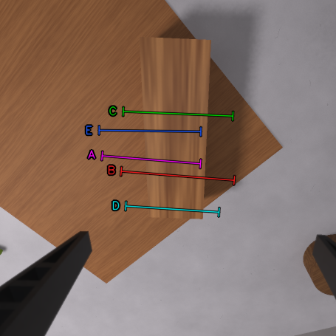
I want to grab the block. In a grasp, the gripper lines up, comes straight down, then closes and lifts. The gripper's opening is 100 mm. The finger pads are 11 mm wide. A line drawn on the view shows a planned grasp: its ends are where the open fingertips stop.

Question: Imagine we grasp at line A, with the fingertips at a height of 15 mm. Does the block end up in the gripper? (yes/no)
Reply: no
